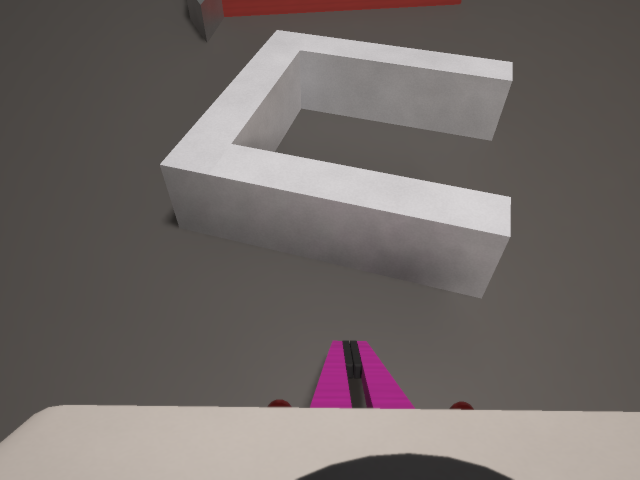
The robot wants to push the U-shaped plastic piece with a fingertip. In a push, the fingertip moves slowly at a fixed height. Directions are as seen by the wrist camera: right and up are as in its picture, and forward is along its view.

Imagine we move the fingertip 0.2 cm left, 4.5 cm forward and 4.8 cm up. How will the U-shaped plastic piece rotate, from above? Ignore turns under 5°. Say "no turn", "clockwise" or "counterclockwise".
no turn

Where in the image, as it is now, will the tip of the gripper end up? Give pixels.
(337, 205)

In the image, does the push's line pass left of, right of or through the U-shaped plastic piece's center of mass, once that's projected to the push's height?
Through it

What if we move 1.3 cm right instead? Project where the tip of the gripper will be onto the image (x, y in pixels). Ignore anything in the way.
(390, 346)

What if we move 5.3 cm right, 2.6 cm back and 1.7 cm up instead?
(560, 305)
